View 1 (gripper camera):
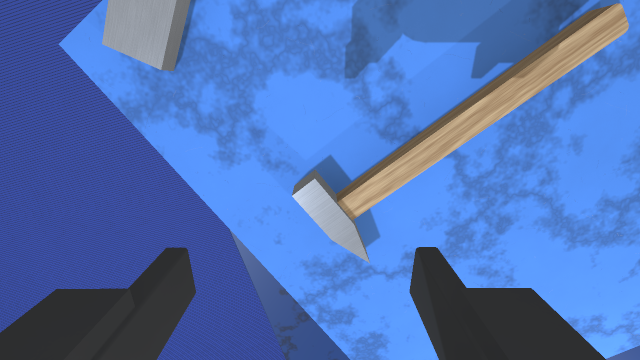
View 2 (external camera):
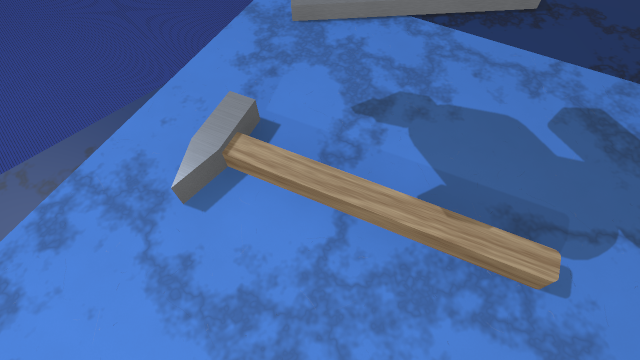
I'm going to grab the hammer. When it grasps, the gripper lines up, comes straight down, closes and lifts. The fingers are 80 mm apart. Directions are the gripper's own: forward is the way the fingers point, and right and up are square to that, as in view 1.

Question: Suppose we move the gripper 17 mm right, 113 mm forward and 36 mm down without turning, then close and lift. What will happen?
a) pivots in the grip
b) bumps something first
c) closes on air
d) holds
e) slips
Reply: d

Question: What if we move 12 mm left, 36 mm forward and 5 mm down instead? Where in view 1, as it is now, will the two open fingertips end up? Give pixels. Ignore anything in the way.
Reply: (202, 230) and (362, 230)

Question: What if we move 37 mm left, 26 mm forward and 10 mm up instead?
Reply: (133, 212) and (312, 212)

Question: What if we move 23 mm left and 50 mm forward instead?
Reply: (192, 208) and (339, 208)

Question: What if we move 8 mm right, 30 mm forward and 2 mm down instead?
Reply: (240, 232) and (407, 231)

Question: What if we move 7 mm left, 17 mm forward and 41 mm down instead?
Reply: (208, 318) and (375, 317)

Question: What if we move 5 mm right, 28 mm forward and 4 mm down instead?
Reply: (232, 238) and (402, 238)

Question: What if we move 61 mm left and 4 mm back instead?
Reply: (16, 276) and (243, 276)

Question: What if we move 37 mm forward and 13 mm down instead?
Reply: (229, 242) and (384, 242)
